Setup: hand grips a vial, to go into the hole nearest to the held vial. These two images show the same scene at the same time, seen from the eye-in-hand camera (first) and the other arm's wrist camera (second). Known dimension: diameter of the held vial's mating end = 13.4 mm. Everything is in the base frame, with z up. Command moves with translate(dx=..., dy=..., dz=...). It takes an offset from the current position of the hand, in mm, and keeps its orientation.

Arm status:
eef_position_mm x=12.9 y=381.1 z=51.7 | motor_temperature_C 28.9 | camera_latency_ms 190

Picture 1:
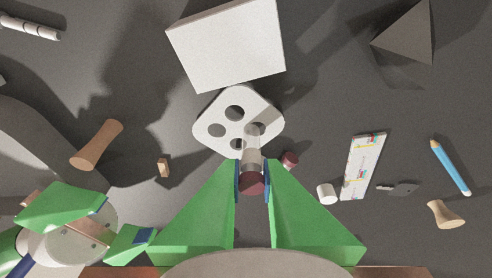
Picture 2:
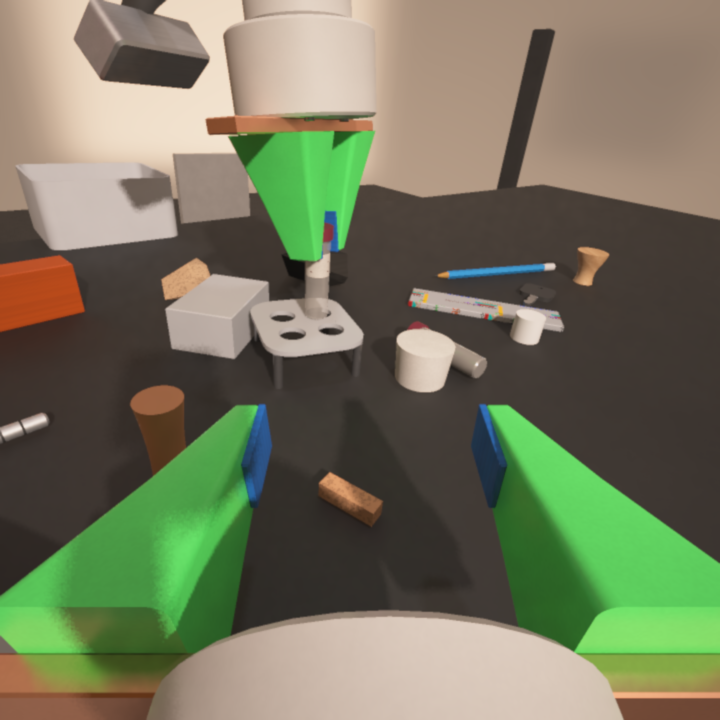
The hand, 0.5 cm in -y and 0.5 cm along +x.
translate(dx=5.0, dy=-5.0, dz=0.0)
